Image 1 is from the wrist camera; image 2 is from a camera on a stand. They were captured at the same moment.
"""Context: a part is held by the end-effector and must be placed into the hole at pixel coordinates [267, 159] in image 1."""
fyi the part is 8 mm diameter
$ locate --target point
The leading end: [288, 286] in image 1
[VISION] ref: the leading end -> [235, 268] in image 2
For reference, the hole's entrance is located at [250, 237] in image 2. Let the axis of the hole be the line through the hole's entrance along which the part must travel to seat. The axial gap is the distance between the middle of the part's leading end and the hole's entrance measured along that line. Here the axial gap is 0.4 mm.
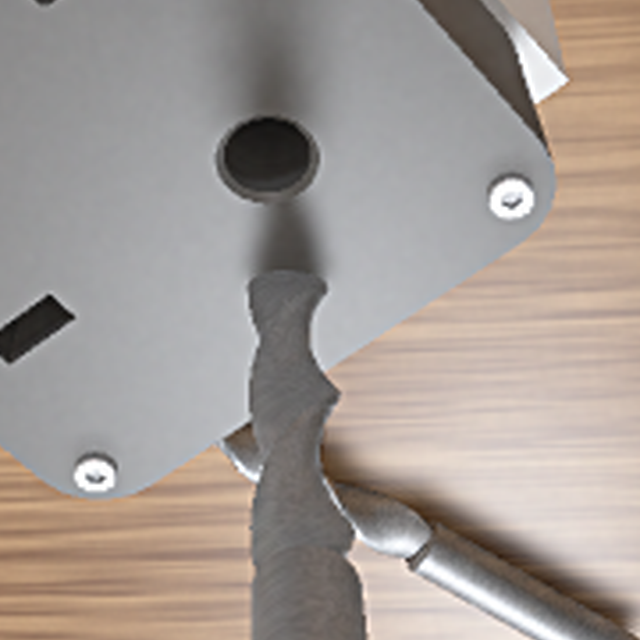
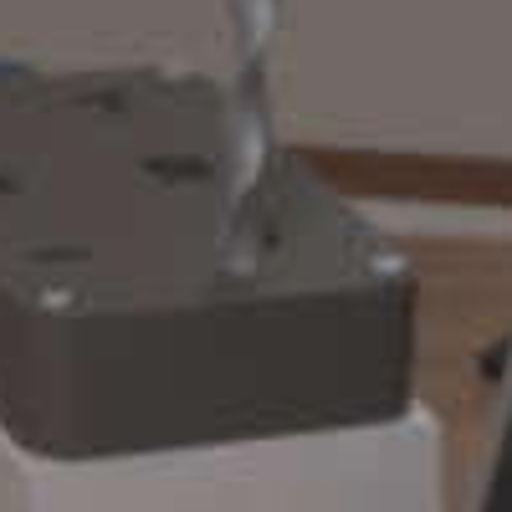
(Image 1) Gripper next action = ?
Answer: Tilt the part's rear end 9° away from the camera, pivoting on its leading end. Shift the part 1 mm left and 14 mm towards the camera. Then push it straight in.
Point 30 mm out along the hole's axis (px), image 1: [275, 362]
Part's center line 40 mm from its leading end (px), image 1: [302, 531]
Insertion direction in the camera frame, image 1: [-0.01, -0.49, 0.87]
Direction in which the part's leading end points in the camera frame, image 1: [-0.01, -0.34, 0.94]
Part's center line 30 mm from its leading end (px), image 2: [249, 70]
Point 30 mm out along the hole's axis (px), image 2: [256, 49]
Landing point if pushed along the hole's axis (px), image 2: [235, 271]
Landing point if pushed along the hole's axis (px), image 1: [288, 284]
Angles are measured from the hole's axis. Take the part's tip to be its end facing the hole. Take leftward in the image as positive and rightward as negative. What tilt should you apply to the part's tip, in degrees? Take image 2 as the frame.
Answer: -2°
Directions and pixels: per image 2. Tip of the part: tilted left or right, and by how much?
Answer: Left by 2°
